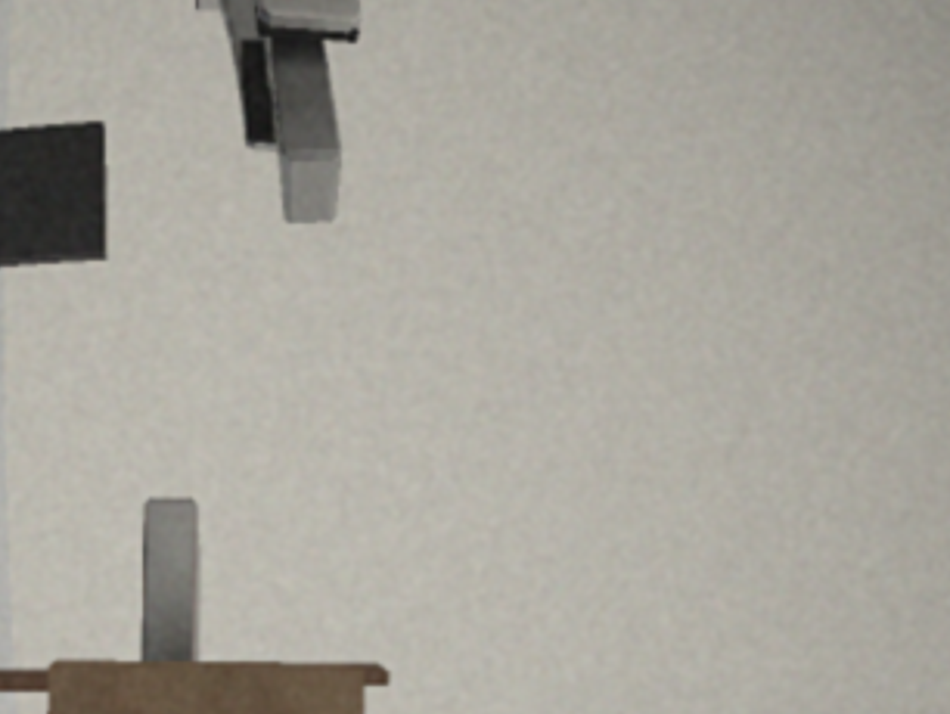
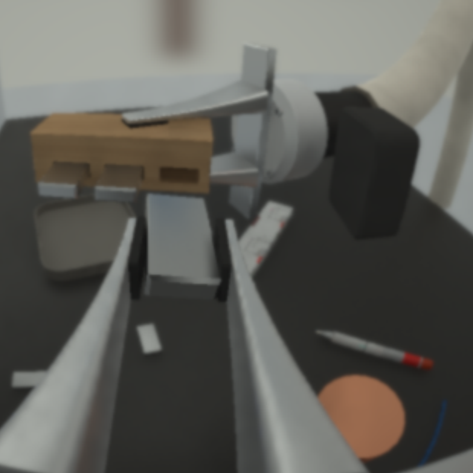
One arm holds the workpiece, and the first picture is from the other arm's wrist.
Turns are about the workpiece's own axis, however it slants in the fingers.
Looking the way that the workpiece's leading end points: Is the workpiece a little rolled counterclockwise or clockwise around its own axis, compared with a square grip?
Clockwise
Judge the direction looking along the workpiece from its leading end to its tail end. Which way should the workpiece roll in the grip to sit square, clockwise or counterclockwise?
Clockwise
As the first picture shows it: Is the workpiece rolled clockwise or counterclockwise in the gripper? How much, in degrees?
7.6° counterclockwise
